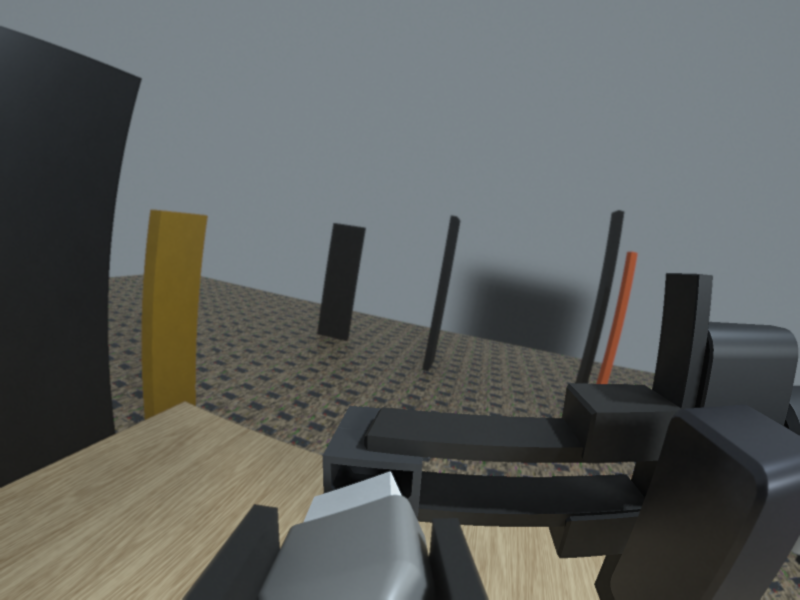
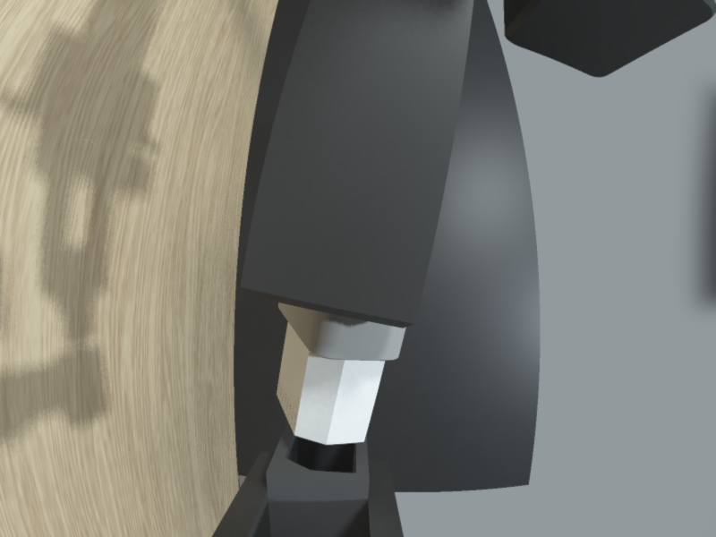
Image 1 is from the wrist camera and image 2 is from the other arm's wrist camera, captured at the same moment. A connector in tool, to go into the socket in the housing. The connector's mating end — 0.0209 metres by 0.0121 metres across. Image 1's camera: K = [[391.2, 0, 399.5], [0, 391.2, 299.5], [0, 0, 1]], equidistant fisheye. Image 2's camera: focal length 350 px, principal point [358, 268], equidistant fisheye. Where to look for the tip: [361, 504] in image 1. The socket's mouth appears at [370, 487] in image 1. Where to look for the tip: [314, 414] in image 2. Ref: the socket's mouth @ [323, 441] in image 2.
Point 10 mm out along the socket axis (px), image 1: [365, 508]
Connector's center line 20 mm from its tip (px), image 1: [355, 543]
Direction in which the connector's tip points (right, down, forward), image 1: [-0.03, 0.07, 1.00]
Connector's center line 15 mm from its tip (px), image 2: [327, 344]
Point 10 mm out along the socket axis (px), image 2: [324, 395]
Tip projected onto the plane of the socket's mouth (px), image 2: [313, 436]
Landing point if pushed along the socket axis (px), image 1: [364, 493]

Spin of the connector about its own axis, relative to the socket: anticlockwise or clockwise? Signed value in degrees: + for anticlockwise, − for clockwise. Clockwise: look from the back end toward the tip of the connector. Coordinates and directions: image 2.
25

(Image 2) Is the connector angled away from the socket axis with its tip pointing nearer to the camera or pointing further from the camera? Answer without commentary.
Further

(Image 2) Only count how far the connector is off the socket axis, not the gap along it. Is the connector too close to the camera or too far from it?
Too far

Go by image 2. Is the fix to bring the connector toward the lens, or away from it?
Toward the lens, 2.0 mm.

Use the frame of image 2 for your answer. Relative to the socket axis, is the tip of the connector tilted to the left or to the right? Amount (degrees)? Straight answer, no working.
8 deg left

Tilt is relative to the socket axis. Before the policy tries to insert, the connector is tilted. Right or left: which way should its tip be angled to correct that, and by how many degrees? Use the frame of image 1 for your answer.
Right, 3 degrees

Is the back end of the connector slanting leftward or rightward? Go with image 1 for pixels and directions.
It slants rightward.

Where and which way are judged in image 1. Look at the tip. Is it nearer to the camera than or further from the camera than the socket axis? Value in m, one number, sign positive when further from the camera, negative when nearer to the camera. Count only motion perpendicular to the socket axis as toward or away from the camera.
0.0024
